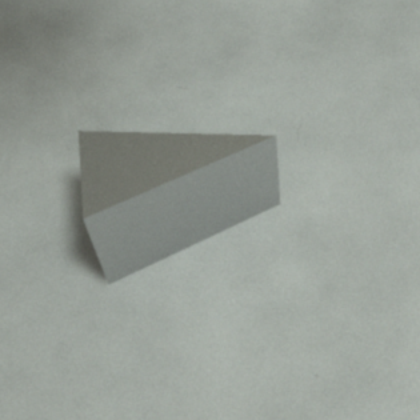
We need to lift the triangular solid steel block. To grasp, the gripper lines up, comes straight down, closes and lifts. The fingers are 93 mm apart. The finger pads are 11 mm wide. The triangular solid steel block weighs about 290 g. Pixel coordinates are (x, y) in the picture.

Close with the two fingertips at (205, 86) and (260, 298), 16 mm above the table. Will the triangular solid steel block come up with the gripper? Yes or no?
Yes
